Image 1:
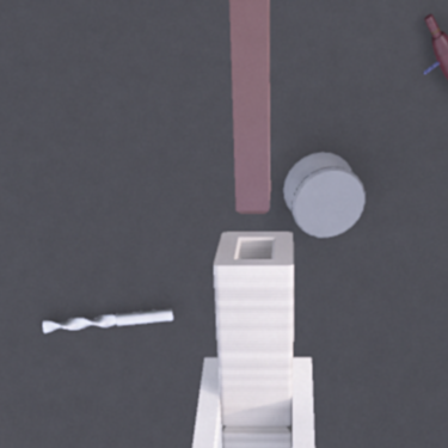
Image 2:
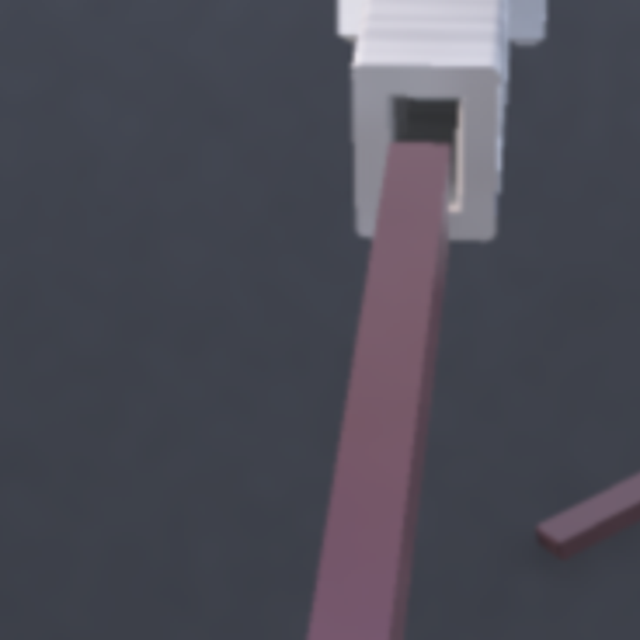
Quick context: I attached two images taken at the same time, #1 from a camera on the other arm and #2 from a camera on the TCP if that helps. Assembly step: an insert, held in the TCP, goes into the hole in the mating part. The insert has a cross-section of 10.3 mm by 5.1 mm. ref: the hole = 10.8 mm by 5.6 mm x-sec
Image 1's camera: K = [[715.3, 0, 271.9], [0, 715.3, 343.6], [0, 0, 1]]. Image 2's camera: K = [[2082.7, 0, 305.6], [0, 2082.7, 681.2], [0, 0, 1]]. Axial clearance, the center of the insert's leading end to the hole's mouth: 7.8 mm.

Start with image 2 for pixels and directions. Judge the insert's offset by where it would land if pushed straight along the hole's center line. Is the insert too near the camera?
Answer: Yes
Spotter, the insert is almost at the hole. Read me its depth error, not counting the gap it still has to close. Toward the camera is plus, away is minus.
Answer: +1.5 mm
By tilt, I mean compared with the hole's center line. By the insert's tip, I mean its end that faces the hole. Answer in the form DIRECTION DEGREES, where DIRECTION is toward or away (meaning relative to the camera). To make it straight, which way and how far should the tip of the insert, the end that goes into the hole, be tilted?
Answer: toward 3.2
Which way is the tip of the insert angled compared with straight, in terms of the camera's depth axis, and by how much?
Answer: Away from the camera, 3.2°
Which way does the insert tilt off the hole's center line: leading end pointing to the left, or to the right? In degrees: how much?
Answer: Right, 0.6°
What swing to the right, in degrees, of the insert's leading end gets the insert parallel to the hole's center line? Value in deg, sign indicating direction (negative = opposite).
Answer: -0.6
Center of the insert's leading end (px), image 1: (253, 204)
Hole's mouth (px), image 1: (255, 247)
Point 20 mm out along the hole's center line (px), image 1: (253, 125)
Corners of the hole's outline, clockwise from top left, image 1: (240, 238), (272, 237), (271, 258), (236, 258)
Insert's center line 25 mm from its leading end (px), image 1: (250, 37)
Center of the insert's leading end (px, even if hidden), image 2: (420, 192)
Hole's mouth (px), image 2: (425, 155)
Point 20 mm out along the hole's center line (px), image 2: (408, 295)
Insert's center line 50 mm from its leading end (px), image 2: (365, 585)
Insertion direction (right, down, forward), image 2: [0.11, -0.74, 0.66]
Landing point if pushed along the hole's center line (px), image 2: (426, 140)
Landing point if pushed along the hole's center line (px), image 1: (254, 250)
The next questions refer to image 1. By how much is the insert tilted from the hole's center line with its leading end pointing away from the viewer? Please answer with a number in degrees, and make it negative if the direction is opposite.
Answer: +3.2
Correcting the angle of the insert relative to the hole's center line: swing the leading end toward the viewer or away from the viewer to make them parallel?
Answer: Toward
